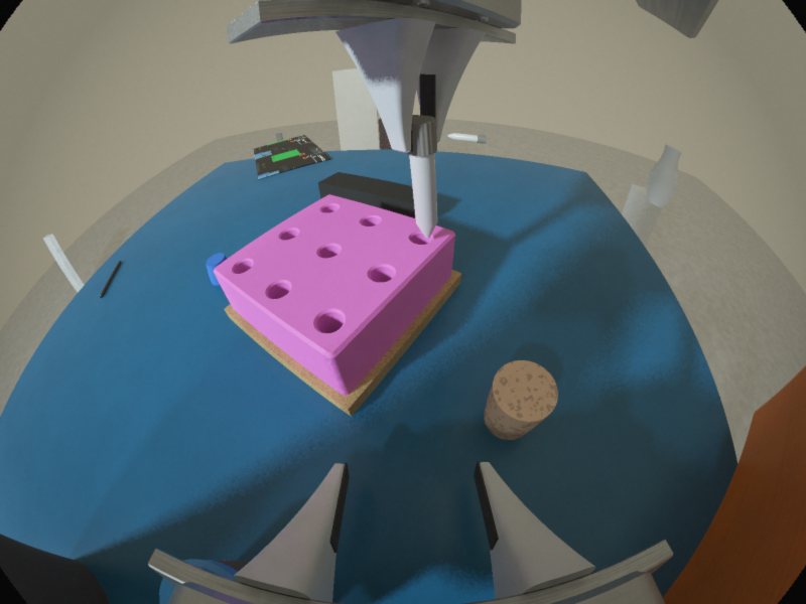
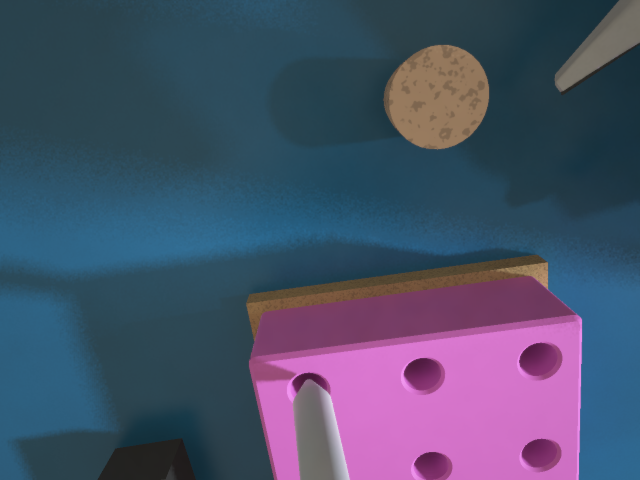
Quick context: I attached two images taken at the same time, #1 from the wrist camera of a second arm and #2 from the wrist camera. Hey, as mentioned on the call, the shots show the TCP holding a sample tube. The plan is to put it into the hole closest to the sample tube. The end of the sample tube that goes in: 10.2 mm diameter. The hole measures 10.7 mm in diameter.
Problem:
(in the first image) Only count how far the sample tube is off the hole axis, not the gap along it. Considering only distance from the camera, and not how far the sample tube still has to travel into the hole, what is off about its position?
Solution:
It is too close to the camera
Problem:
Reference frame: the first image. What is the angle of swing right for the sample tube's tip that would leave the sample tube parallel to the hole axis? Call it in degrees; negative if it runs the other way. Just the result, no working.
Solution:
-4.1
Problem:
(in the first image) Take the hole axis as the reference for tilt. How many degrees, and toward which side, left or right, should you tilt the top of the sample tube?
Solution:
4.1 degrees, right
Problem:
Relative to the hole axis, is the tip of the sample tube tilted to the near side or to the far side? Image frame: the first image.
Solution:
far side
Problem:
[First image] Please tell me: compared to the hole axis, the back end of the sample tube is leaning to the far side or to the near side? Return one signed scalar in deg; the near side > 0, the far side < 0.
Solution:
+5.5
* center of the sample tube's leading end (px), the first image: (427, 236)
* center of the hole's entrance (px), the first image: (421, 237)
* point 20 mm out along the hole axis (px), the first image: (421, 201)
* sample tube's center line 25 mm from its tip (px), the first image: (424, 192)
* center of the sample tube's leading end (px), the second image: (308, 383)
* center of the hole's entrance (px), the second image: (308, 390)
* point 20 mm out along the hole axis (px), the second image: (306, 440)
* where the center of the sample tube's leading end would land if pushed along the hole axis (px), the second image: (309, 377)
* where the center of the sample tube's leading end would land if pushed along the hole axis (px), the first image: (427, 240)
